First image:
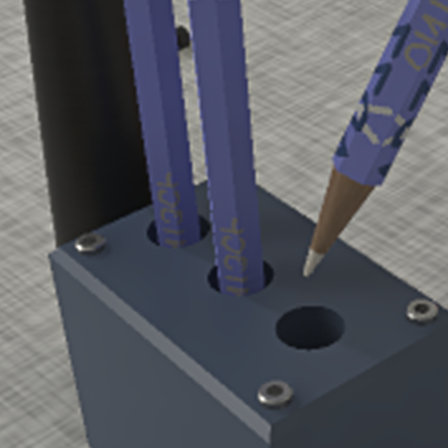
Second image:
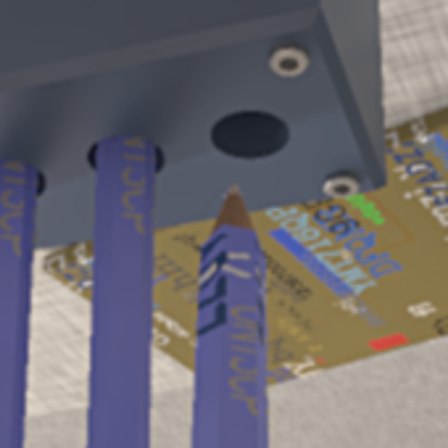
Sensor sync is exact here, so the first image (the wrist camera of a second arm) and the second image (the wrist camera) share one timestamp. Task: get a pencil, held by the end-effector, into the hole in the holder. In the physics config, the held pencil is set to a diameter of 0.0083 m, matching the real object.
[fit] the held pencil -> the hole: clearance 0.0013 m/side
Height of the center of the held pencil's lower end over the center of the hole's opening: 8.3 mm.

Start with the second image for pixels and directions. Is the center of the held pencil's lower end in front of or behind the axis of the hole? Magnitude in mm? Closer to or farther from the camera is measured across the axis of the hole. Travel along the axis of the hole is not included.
0.5 mm in front
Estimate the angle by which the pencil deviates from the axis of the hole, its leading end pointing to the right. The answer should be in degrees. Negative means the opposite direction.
0
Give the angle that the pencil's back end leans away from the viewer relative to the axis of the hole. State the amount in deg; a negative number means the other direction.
-29
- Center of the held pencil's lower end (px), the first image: (305, 275)
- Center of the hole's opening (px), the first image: (310, 327)
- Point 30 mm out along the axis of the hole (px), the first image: (300, 158)
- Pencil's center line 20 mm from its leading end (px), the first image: (362, 159)
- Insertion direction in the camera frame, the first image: [0.05, 0.77, 0.64]
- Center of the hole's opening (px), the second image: (250, 135)
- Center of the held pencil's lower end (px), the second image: (234, 186)
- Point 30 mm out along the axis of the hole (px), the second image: (251, 332)
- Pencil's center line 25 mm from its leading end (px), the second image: (232, 282)
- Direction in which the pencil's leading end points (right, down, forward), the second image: [0.01, -0.65, 0.76]
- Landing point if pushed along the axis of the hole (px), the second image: (234, 133)
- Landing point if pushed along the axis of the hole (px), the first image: (308, 318)
